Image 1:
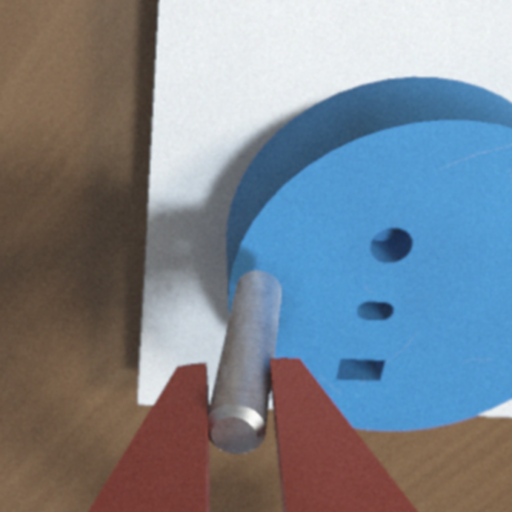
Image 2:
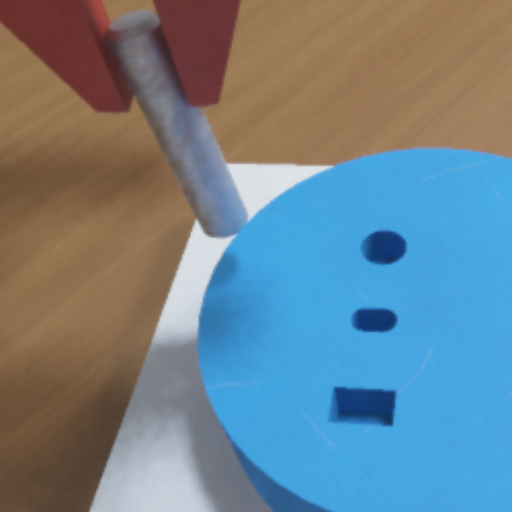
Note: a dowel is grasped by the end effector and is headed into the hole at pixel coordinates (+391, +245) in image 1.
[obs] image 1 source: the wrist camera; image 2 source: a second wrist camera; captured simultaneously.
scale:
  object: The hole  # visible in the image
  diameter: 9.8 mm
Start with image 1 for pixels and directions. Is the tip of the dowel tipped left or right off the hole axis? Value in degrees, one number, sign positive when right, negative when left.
+6.8
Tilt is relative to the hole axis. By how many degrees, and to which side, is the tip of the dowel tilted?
6.8° to the right
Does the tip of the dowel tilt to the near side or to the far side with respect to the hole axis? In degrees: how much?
9.4 degrees to the far side
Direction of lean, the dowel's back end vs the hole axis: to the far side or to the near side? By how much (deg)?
9.4 degrees to the near side
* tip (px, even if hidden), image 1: x=259, y=287
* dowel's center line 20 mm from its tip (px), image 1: x=249, y=345
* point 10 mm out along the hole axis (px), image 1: x=402, y=273
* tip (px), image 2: x=227, y=226
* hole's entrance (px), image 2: x=383, y=247
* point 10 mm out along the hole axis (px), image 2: x=380, y=213
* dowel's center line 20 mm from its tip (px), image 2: x=187, y=141
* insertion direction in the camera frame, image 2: [0.05, 0.63, 0.78]
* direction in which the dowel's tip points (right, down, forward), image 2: [0.21, 0.71, 0.68]
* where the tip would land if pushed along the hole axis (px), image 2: x=239, y=261
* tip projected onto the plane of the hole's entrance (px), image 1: x=256, y=257
